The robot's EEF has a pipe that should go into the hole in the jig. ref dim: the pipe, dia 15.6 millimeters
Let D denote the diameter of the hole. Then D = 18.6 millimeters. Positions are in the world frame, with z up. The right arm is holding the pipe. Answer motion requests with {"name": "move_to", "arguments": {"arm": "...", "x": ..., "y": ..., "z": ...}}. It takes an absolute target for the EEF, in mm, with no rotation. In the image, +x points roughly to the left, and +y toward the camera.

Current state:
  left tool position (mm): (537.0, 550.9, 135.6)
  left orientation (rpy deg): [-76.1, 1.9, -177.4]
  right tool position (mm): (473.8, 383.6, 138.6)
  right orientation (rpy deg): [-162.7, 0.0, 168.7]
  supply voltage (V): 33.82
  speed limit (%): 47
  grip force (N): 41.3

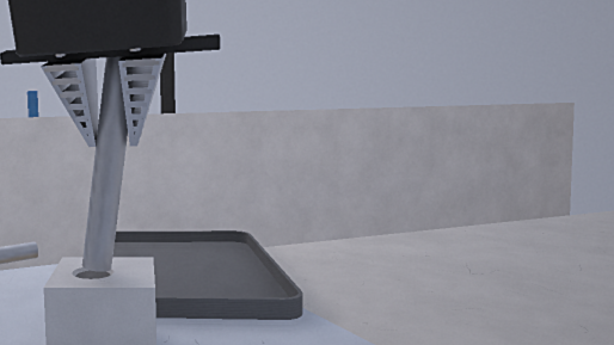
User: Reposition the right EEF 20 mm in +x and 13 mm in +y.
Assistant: {"name": "move_to", "arguments": {"arm": "right", "x": 493.8, "y": 396.6, "z": 138.6}}
